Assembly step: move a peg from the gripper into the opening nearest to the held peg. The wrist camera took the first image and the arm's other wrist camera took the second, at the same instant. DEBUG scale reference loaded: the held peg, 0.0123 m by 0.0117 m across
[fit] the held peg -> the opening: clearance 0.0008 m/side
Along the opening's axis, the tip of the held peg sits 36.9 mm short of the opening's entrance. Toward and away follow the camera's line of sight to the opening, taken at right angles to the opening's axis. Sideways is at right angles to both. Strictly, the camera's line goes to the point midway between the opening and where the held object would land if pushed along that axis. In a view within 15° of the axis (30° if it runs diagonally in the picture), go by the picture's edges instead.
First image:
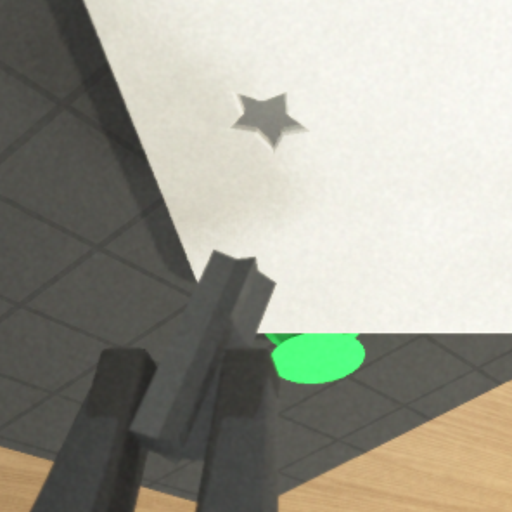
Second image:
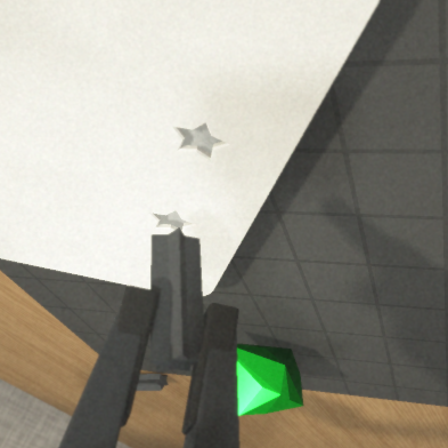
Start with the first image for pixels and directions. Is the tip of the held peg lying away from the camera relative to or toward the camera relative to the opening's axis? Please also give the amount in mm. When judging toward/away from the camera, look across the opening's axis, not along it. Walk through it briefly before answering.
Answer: The first image: tip at (241, 270), opening at (265, 120)
The second image: tip at (174, 240), opening at (199, 141)
Let g be the gap along the axis, d the offset away from the first image's camera, and s the offset to the right in the first image
s ≈ 1.2 mm
In the first image it looks 26.3 mm out along the axis: 0.68 g + 0.74 d = 26.3
In the second image it looks 26.6 mm out along the axis: 0.76 g - 0.61 d - 0.24 s = 26.6
Solving: g = 36.8 mm, d = 1.7 mm
So: away, 1.7 mm
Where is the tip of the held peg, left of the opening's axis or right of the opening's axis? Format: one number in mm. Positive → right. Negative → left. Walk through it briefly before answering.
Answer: Tip at (241, 270), opening at (265, 120)
Gap along the axis ≈ 36.9 mm
Pushed straight in, it lands at (270, 128)
Its miss has a component of 6.0 px right
Scale that way ≈ 5.09 px/mm
Offset = 6.0 / 5.09 = 1.2 mm
So: 1.2
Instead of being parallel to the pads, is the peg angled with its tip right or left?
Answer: right
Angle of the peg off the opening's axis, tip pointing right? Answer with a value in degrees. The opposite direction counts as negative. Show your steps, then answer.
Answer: Tip at (241, 270)
30 mm back along its center line: (173, 427)
If it were straight, that would be at (209, 426)
The difference has a component of 35.9 px left
At about 6.8 px/mm, that's 35.9 / 6.8 = 5.3 mm
Its tail end leans asin(5.3 / 30) = 10° that way, so its tip points right
So: 10
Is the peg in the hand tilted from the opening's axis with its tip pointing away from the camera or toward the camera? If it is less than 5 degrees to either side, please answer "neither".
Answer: toward
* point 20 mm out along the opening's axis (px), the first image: (250, 192)
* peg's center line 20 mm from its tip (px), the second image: (176, 310)
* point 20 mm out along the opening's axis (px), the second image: (187, 194)
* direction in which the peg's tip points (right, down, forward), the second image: [-0.18, -0.85, 0.49]
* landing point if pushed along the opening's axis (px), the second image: (199, 136)
